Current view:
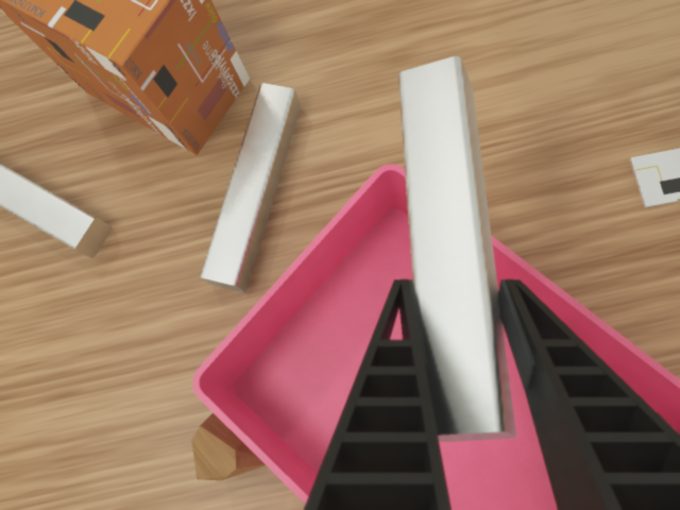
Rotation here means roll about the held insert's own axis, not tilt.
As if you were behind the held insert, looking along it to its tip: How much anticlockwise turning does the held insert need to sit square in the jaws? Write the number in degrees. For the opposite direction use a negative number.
-23
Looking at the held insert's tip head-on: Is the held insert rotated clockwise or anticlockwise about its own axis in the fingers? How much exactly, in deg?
23° clockwise
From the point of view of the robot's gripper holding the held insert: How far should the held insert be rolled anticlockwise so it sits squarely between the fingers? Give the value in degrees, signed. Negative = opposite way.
-23
